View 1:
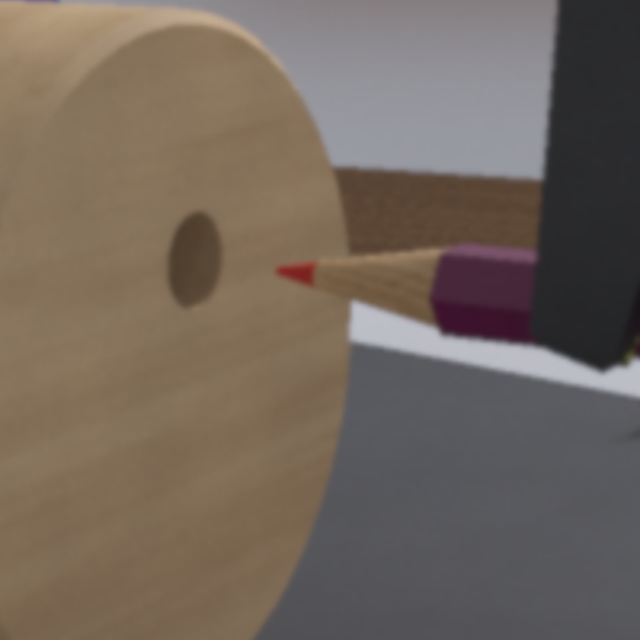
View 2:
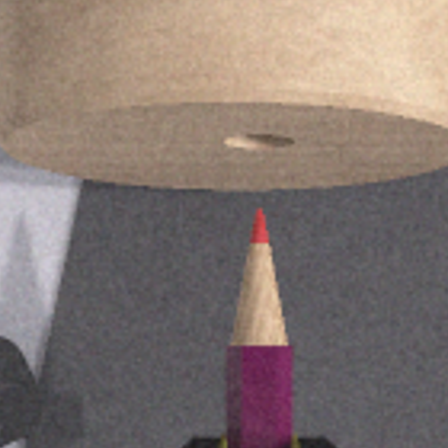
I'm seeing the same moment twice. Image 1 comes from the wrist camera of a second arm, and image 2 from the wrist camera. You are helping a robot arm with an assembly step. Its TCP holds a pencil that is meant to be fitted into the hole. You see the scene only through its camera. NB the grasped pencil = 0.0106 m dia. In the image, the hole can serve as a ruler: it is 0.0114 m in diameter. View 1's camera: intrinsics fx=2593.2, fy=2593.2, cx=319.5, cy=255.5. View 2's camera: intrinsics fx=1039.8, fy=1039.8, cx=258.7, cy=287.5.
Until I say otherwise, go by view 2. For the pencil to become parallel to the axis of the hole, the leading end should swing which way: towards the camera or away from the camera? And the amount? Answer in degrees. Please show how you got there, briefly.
If it were straight, the pencil would be seen about 82° from end-on
It's seen about 82° from end-on
Its tail end leans 82 - 82 = 0°
Final answer: 0°

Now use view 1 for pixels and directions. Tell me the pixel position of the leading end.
[278, 271]

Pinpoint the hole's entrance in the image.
[195, 261]

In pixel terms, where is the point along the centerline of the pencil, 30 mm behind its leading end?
[519, 297]

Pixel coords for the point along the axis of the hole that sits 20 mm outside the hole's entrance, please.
[347, 278]

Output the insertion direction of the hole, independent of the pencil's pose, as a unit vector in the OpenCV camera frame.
[-0.86, -0.09, 0.50]

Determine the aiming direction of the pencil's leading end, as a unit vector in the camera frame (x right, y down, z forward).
[-0.86, -0.09, 0.50]

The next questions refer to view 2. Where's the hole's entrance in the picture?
[259, 141]

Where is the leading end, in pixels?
[259, 210]

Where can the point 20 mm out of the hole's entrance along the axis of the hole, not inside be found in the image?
[259, 265]

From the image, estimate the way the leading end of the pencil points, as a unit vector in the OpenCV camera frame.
[0.00, -1.00, 0.06]

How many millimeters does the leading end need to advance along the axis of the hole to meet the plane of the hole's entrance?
11.1 mm

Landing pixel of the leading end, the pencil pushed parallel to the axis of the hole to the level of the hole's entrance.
[259, 141]

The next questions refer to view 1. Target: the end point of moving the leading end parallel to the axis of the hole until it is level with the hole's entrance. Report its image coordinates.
[195, 261]
